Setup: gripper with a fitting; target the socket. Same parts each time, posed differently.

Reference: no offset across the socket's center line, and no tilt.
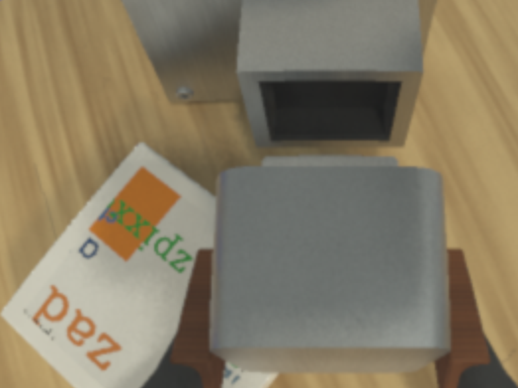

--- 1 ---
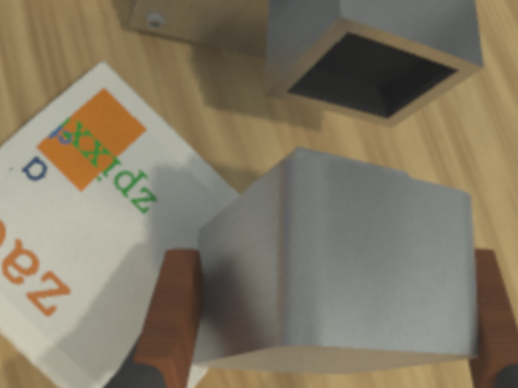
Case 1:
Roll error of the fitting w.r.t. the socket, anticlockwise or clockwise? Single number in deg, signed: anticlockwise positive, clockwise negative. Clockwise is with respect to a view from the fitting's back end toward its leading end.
0
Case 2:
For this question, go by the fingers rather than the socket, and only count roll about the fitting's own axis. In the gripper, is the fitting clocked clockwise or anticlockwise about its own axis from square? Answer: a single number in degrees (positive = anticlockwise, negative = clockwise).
-29
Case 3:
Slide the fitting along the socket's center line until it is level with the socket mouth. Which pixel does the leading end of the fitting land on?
[324, 78]
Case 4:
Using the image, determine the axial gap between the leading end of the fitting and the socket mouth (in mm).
21.0 mm

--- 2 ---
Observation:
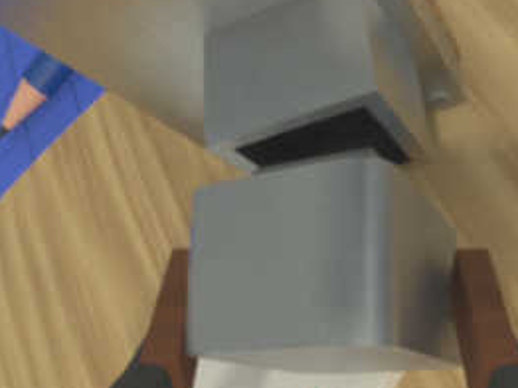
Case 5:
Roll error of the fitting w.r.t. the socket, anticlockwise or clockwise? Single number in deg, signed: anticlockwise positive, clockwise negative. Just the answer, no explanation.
0
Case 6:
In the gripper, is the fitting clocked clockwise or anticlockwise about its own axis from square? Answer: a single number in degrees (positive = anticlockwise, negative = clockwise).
25
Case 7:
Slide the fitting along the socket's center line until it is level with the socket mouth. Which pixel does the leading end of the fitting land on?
[335, 160]
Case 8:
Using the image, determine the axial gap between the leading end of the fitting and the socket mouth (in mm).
3.8 mm

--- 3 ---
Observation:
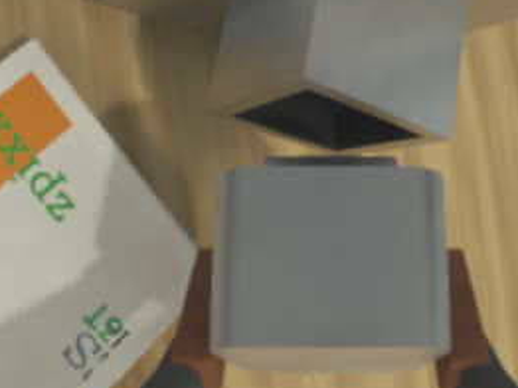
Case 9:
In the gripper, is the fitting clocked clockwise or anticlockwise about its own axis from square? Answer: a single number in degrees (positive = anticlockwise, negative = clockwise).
0
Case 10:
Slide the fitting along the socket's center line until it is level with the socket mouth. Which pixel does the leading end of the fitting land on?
[336, 137]
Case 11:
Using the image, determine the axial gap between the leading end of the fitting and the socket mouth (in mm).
8.0 mm

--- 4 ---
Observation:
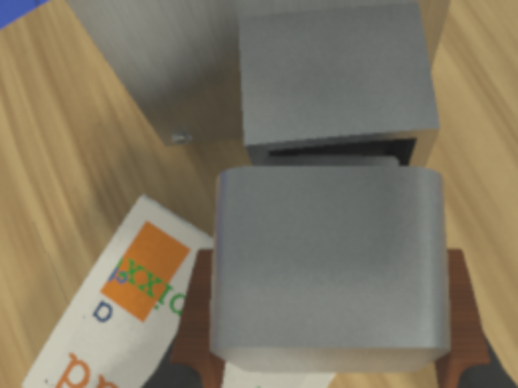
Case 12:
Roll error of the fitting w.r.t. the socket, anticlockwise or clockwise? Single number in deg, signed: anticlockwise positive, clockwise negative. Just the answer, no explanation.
-1
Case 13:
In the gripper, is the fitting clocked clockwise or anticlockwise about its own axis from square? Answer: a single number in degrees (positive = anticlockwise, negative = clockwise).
0
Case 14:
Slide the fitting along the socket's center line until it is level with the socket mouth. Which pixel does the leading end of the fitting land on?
[329, 170]
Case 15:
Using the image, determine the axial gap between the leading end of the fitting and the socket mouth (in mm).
1.7 mm

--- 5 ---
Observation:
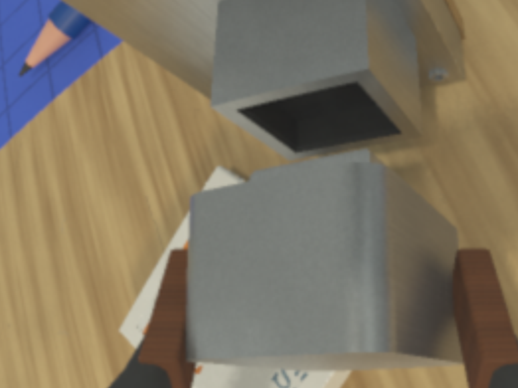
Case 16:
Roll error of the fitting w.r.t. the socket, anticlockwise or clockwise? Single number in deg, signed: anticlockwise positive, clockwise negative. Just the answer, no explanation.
2
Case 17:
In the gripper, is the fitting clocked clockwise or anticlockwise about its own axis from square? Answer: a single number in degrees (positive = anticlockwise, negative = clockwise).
26
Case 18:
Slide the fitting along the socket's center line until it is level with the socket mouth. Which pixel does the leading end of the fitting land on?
[334, 109]
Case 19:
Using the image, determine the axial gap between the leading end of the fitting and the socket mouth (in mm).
13.7 mm
